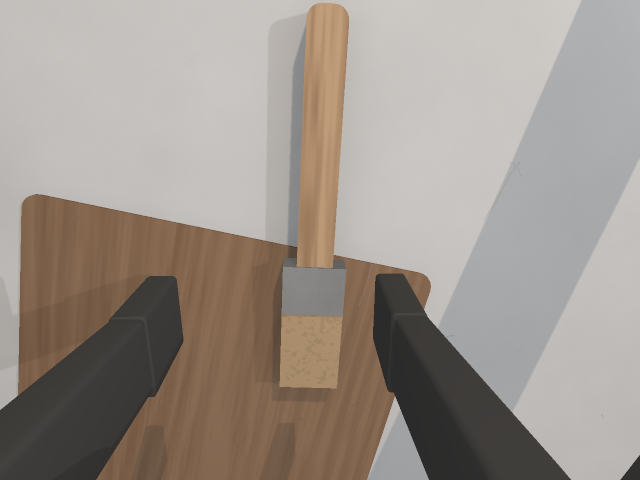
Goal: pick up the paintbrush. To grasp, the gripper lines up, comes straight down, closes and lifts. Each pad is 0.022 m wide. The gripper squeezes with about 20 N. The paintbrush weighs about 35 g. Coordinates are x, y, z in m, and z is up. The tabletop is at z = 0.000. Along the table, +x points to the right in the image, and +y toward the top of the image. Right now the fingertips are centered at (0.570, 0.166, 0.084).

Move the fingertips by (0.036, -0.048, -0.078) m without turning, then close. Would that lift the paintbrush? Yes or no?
No
